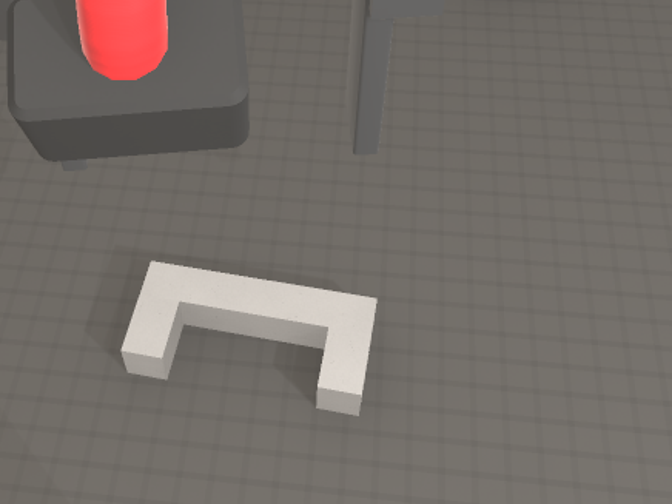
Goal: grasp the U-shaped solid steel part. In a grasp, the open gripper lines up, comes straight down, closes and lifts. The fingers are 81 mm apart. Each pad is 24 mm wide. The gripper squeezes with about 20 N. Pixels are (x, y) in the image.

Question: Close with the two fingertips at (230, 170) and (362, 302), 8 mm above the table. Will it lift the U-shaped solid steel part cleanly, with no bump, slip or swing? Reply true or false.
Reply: false
